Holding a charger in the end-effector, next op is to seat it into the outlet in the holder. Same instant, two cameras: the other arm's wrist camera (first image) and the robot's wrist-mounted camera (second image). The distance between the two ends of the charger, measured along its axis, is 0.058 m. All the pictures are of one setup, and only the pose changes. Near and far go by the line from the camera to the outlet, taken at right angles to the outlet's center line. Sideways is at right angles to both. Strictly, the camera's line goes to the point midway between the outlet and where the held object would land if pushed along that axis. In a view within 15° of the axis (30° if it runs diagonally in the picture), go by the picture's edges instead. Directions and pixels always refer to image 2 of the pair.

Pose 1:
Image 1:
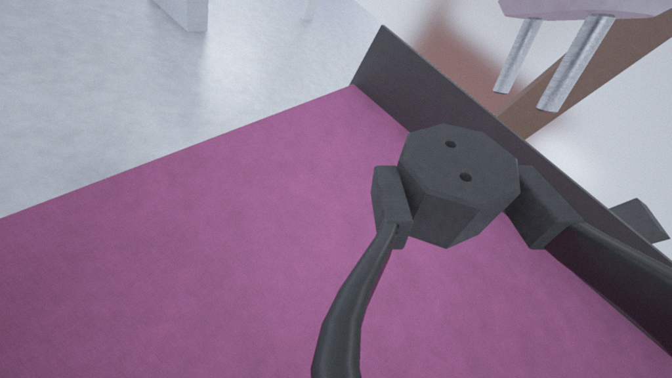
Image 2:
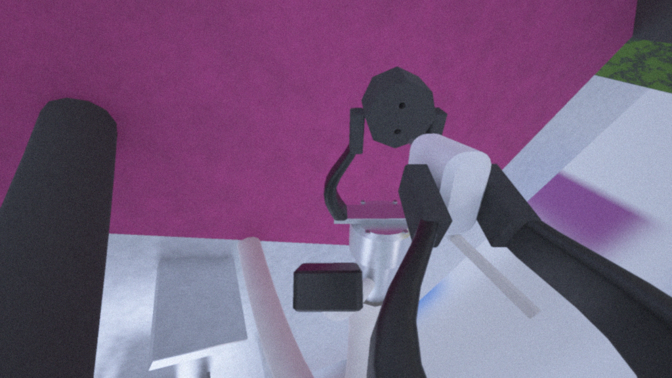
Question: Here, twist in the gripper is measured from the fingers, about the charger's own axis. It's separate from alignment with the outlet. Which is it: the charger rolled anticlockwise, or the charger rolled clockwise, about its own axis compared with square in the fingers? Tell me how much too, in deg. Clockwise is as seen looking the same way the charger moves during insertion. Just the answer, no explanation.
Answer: 1° anticlockwise

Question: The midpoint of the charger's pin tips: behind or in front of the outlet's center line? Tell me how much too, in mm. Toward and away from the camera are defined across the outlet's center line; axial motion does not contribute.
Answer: 8.9 mm behind
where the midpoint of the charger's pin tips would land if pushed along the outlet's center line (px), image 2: (398, 132)
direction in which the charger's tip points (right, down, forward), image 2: [-0.10, -0.41, 0.91]

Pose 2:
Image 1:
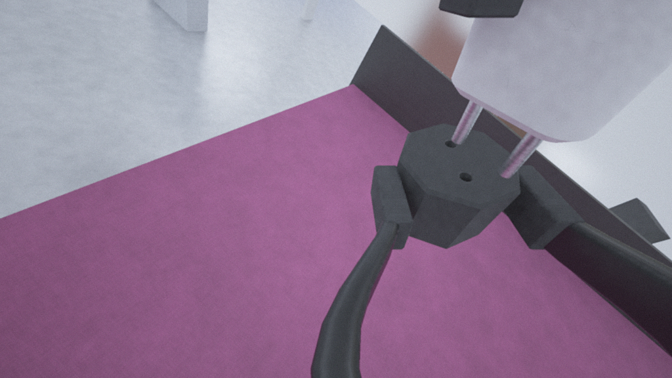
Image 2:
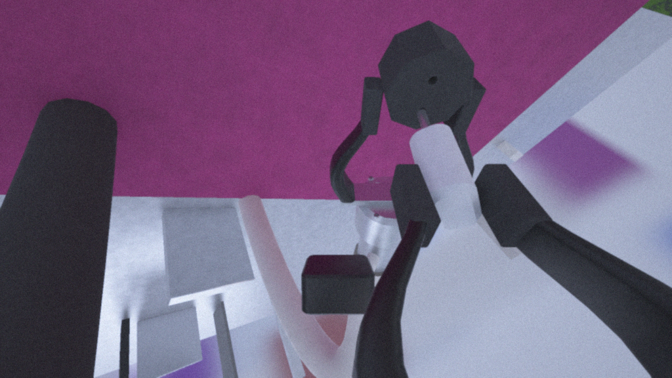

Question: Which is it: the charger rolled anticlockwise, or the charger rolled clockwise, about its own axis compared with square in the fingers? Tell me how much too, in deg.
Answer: 32° anticlockwise

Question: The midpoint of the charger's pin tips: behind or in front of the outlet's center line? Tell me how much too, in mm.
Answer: 8.2 mm behind
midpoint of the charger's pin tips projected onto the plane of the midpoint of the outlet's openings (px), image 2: (421, 112)
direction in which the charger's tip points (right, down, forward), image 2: [-0.01, -0.81, 0.58]
